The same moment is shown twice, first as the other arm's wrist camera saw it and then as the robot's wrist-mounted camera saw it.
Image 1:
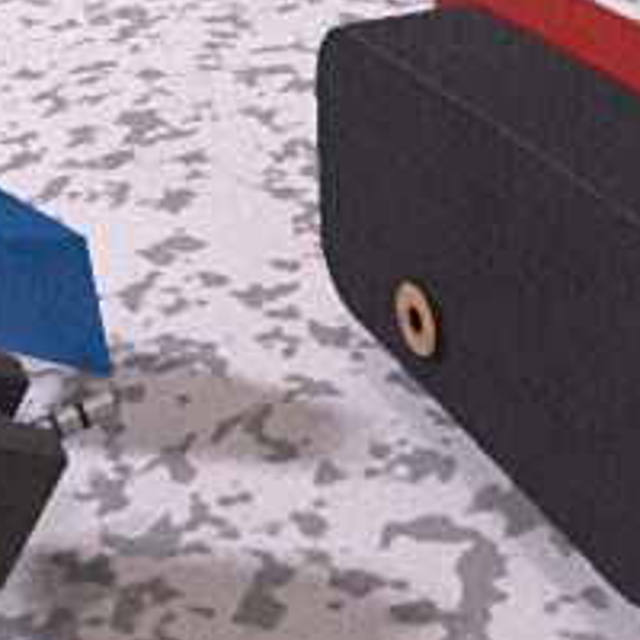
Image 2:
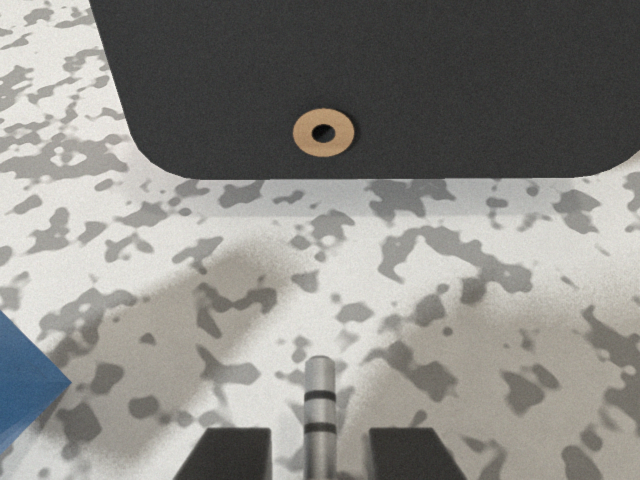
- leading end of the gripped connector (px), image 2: (319, 359)
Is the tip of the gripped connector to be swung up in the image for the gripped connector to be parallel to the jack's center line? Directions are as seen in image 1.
no
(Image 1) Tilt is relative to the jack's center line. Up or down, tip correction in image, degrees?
Down 6°
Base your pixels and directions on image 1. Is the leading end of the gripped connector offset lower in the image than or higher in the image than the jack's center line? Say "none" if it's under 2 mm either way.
none
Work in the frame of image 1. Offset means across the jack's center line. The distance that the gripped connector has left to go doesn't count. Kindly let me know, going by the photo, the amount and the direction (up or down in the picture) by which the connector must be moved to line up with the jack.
Down, 0.7 mm
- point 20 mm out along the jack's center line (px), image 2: (325, 226)
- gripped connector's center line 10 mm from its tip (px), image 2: (320, 448)
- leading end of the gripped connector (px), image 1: (117, 401)
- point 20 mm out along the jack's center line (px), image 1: (276, 360)
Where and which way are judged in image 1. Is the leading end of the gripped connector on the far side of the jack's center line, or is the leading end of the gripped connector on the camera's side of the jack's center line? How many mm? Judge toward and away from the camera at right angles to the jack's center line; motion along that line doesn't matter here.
0.6 mm to the far side
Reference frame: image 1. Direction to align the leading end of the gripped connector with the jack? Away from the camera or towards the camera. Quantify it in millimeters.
0.6 mm towards
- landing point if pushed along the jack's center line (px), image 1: (412, 315)
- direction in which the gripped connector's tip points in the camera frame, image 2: [0.00, -0.84, 0.54]
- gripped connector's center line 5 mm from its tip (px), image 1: (79, 416)
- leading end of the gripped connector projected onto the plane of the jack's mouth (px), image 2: (318, 132)
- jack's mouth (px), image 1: (415, 319)
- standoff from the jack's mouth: 40.8 mm
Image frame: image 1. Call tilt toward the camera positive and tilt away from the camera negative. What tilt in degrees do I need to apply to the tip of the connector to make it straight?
-5°
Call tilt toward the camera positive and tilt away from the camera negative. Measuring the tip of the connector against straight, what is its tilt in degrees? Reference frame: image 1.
+5°
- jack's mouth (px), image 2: (323, 133)
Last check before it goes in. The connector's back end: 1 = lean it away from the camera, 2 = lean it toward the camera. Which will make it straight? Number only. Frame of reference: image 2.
2
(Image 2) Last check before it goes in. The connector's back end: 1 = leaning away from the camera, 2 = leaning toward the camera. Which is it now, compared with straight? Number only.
1
